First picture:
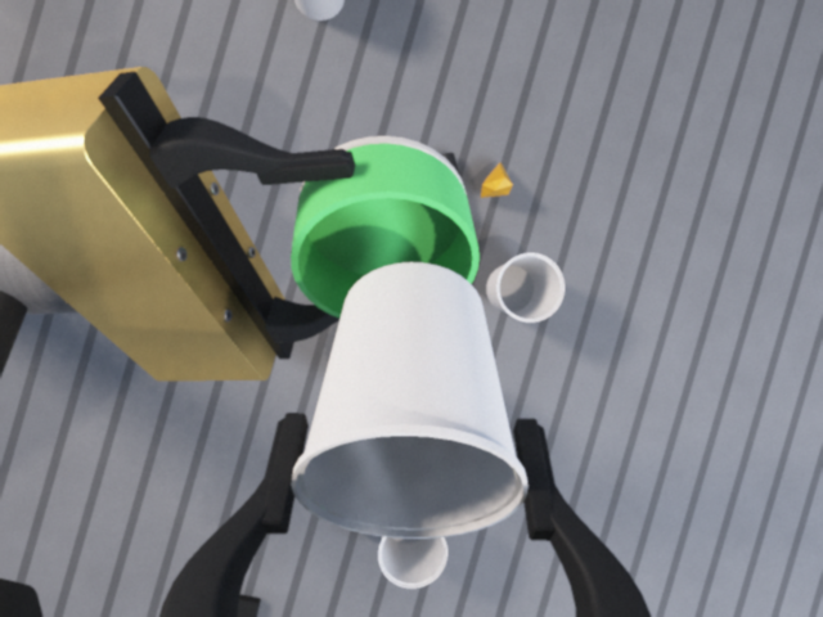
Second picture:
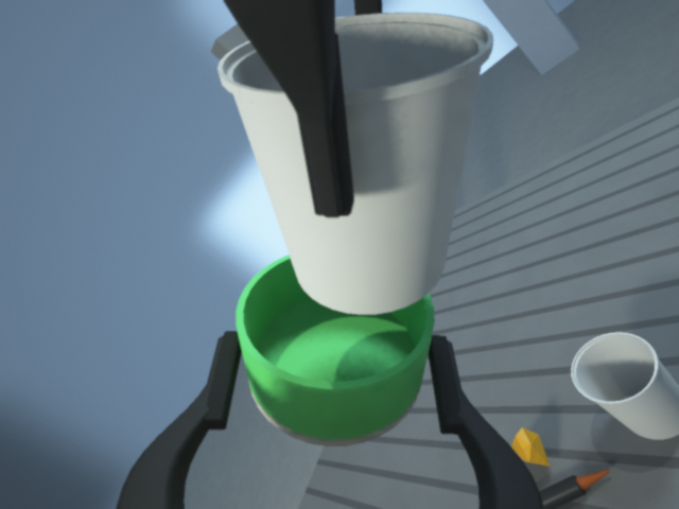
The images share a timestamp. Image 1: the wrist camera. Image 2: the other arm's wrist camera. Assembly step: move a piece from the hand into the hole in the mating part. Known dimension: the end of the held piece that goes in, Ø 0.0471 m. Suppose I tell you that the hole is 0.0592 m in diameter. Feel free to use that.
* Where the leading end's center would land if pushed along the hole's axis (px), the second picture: (366, 290)
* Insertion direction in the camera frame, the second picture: [0.00, 0.80, 0.61]
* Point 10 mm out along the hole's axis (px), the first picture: (387, 290)
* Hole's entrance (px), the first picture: (386, 268)
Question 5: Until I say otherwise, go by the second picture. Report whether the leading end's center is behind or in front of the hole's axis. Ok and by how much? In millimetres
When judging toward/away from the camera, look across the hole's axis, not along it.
Behind, 7.1 mm
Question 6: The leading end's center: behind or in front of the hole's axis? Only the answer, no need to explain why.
Behind
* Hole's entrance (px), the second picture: (335, 303)
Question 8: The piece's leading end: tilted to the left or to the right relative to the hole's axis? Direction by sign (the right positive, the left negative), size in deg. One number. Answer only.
6
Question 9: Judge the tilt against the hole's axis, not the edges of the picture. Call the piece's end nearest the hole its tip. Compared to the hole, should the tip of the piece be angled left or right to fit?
Left.
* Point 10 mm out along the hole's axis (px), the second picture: (335, 280)
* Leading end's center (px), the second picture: (368, 257)
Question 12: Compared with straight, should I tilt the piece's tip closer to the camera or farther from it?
Closer to the camera.
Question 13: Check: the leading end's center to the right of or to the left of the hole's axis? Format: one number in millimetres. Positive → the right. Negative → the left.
10.3
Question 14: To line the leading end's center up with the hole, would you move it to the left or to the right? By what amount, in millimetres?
Left, 10.3 mm
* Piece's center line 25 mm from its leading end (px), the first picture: (411, 375)
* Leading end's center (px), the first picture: (413, 316)
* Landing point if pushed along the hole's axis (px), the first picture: (410, 285)
